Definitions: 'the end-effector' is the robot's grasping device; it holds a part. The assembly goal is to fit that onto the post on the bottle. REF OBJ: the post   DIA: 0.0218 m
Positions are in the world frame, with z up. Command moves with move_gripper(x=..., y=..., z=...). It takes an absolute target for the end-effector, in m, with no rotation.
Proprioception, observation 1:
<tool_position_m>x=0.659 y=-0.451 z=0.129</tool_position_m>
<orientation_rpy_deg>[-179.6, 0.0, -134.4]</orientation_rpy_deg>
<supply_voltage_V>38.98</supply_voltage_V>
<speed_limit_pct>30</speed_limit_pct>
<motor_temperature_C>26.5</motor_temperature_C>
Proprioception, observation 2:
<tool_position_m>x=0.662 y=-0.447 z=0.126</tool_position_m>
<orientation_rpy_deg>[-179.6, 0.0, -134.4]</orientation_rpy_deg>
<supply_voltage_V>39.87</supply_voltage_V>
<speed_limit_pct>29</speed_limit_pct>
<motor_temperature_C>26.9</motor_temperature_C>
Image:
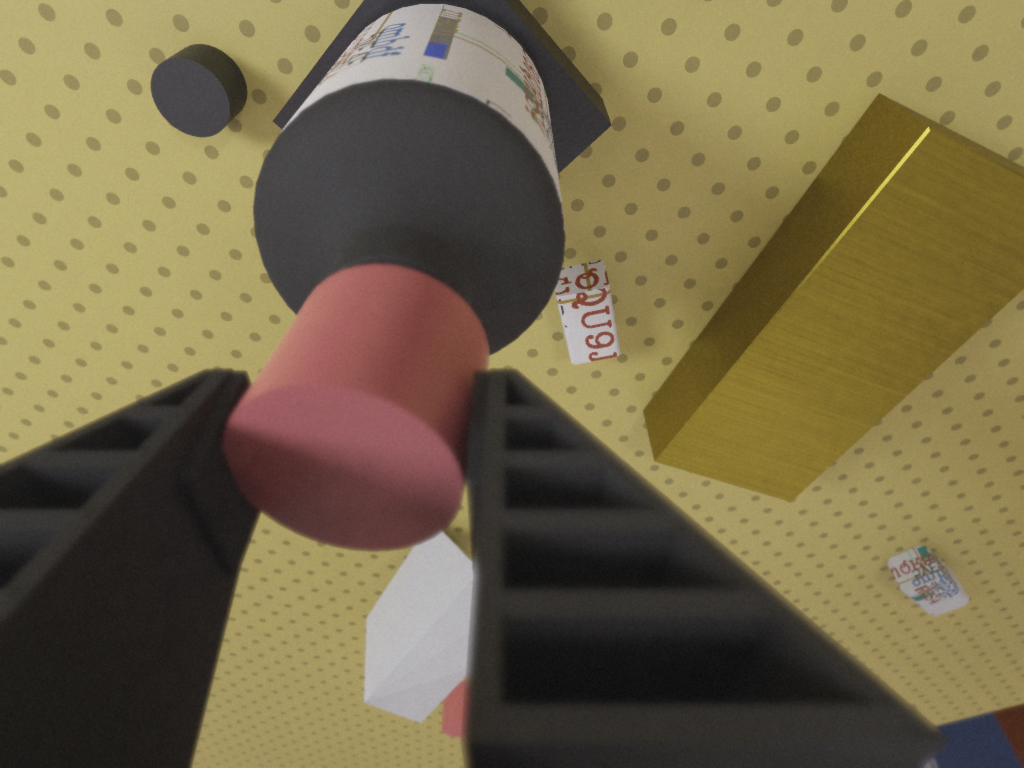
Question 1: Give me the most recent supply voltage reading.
39.87 V
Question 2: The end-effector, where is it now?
x=0.662 y=-0.447 z=0.126
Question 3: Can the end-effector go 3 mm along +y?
move_gripper(x=0.662, y=-0.444, z=0.126)
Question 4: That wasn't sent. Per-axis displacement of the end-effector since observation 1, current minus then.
x=0.003 y=0.004 z=-0.003
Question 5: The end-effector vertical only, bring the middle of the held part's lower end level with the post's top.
move_gripper(x=0.662, y=-0.447, z=0.120)
